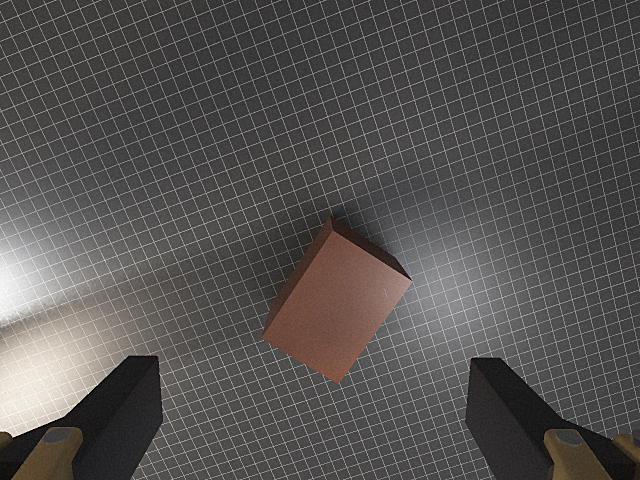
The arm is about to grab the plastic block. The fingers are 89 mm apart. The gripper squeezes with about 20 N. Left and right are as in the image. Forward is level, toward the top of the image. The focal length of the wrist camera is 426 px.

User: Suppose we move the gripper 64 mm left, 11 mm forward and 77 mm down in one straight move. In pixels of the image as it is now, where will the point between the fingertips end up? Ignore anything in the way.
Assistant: (176, 276)

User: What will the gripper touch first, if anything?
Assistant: Nothing

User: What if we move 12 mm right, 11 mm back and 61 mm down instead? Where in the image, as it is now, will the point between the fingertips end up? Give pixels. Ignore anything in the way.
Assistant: (342, 335)

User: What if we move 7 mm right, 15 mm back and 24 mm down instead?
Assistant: (336, 391)
